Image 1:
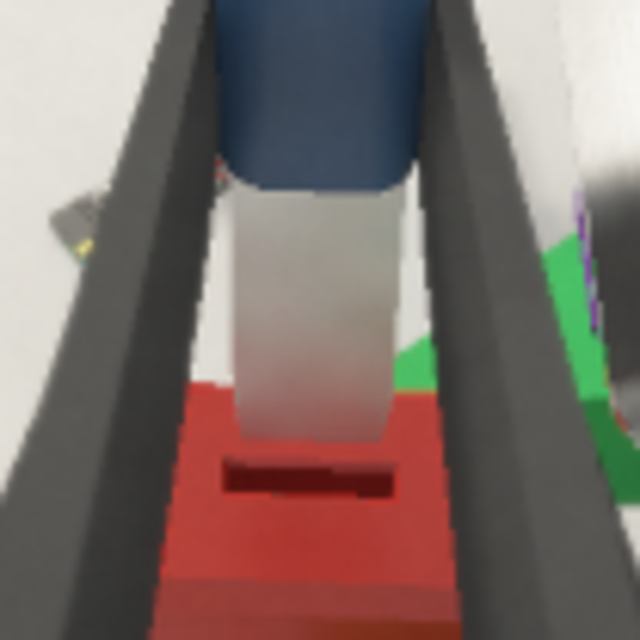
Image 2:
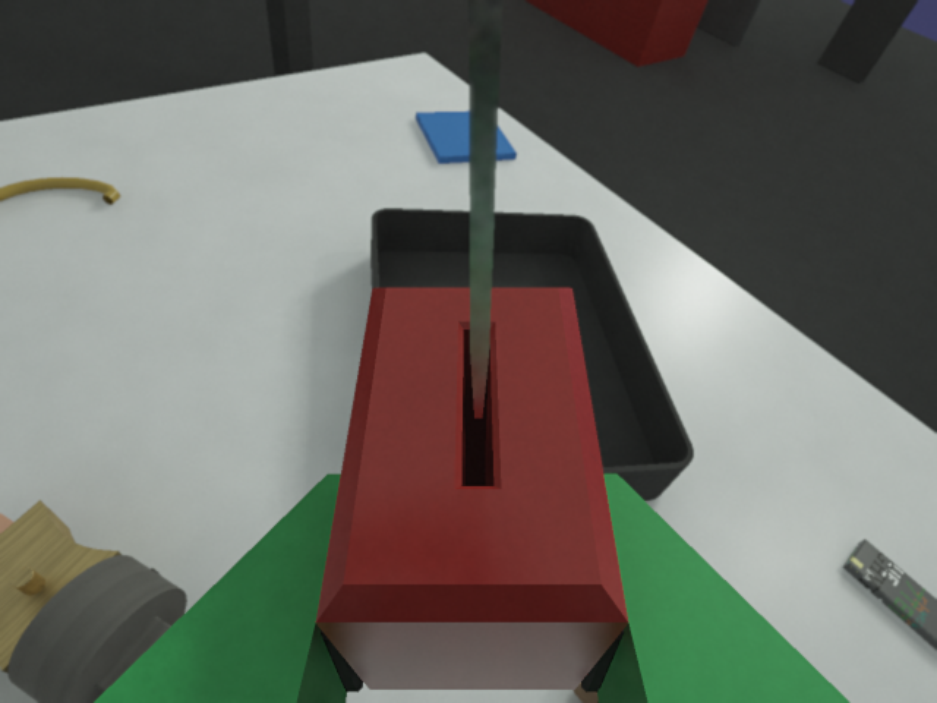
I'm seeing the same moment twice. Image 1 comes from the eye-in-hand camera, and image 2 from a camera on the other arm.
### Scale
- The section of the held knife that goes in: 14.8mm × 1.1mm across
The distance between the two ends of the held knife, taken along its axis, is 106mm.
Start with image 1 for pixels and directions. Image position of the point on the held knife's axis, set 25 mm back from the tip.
(315, 269)

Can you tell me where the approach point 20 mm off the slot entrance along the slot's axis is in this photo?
(313, 351)

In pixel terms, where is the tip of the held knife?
(311, 438)

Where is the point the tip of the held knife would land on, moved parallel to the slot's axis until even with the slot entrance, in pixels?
(310, 478)

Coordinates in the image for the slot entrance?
(310, 478)

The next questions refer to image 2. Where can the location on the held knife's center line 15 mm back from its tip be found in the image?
(479, 168)

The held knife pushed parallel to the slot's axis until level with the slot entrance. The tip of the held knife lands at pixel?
(477, 395)

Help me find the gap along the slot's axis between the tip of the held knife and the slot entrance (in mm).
6.5

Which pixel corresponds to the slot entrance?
(477, 395)

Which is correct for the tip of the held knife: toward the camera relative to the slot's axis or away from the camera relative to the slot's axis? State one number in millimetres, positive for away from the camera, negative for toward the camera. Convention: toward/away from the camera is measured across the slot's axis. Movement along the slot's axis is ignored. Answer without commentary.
0.0

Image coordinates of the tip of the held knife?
(477, 345)

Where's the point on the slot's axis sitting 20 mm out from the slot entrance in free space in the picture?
(479, 192)

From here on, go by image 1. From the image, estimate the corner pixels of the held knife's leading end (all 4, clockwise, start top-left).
(242, 433), (380, 438), (380, 443), (242, 439)
